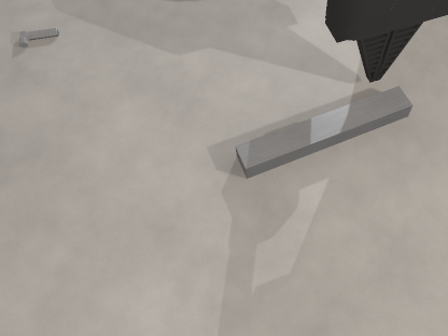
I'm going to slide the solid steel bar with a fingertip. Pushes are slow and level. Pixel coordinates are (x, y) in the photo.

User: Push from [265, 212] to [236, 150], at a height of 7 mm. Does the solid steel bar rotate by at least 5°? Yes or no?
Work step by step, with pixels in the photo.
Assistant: In the photo, it goes mostly up.
The center of mass is at [326, 130].
The push's line passes left of the center of mass.
Pushing up, left of the center of mass, turns it clockwise.
Answer: Yes
